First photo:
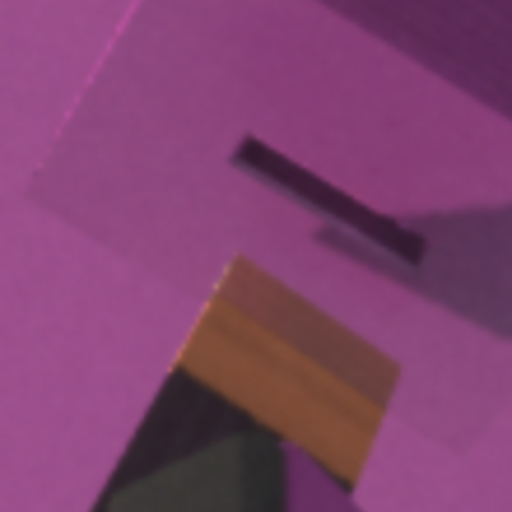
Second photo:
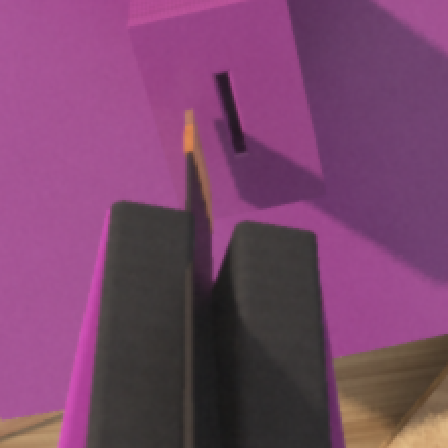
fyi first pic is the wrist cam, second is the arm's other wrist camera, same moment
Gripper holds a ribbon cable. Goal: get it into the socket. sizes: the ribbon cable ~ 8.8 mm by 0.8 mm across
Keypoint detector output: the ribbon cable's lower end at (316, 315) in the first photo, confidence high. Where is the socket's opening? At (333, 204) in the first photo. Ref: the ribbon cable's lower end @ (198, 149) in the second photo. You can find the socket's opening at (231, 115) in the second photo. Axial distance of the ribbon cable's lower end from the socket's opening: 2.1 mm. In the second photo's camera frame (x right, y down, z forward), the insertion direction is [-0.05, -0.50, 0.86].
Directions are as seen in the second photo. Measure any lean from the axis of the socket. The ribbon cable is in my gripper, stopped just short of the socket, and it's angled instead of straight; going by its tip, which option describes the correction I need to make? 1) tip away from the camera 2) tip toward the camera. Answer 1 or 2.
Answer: 2

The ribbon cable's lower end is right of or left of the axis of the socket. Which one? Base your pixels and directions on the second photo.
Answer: left

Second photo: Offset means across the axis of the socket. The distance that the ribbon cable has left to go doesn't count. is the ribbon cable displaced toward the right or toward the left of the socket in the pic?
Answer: toward the left

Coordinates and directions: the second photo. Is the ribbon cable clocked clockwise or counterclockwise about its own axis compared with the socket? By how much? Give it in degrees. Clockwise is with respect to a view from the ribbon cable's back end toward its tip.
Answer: clockwise, 1 deg

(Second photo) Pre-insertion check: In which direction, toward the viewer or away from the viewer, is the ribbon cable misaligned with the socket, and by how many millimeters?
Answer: Away from the viewer, 2 mm

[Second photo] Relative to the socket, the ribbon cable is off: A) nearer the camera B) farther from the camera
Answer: B

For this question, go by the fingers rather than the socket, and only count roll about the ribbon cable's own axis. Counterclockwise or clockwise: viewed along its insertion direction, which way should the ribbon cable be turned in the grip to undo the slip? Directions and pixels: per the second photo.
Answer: It should be turned clockwise in the grip.

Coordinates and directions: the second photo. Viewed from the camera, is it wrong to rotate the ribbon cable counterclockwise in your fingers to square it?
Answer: Yes
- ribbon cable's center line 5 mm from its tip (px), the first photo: (290, 370)
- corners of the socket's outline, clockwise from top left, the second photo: (215, 76), (228, 73), (247, 152), (235, 155)
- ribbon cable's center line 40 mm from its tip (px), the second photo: (203, 401)
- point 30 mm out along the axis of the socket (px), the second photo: (252, 295)
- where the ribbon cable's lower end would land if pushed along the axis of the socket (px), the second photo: (197, 139)
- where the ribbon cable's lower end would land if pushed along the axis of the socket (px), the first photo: (323, 291)
